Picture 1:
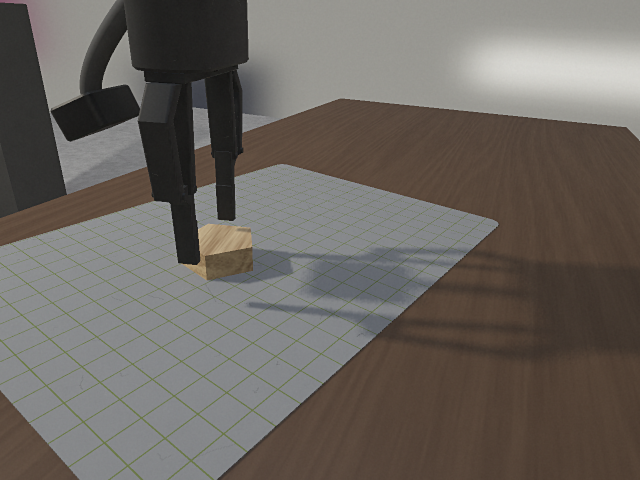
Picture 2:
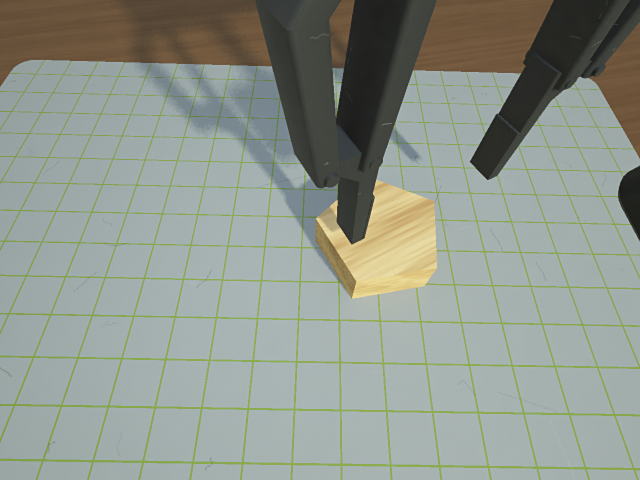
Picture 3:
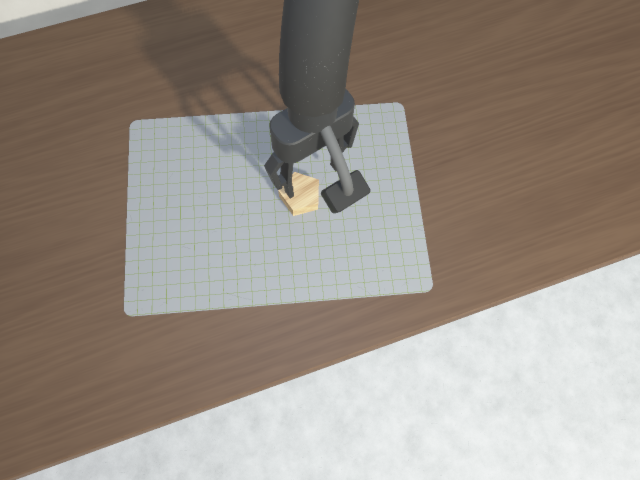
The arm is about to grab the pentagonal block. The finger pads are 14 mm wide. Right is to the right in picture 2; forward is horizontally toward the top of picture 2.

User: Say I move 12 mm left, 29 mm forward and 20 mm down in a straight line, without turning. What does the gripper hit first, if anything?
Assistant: The pentagonal block
